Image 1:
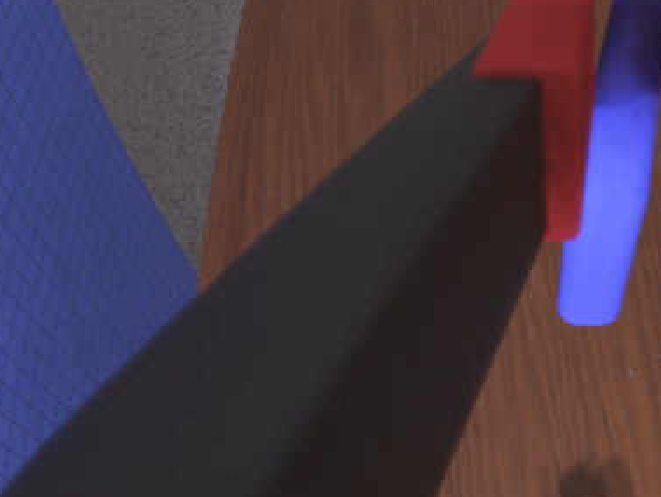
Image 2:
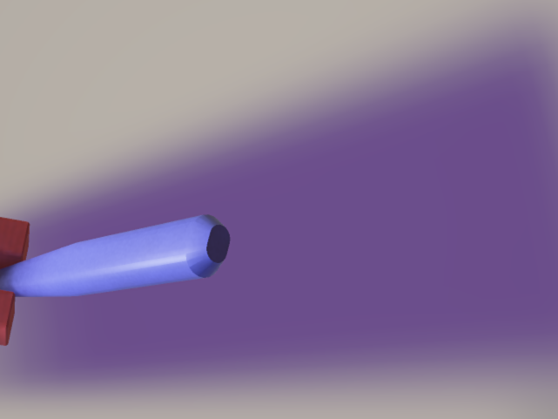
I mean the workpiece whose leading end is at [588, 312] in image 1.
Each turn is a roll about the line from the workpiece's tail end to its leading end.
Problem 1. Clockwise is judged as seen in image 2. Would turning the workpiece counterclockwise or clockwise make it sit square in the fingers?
Counterclockwise
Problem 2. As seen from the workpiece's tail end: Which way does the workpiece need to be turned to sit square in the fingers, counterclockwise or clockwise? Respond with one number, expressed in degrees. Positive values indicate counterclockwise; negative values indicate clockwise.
-4
